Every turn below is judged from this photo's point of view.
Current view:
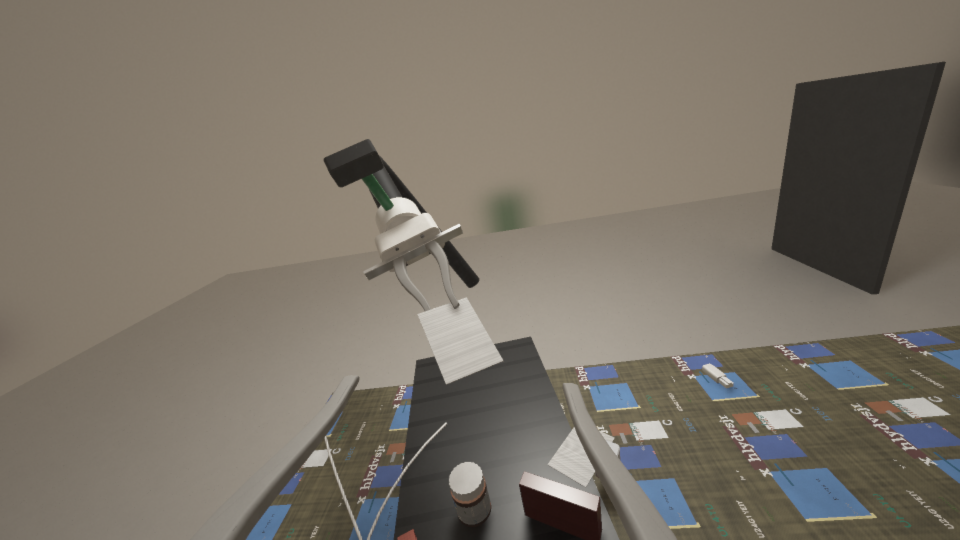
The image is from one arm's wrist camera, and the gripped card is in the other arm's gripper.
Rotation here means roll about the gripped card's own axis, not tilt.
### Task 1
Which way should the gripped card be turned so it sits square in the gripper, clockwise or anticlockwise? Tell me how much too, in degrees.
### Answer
13° anticlockwise
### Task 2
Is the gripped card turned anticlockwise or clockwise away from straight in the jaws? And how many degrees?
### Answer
13° clockwise
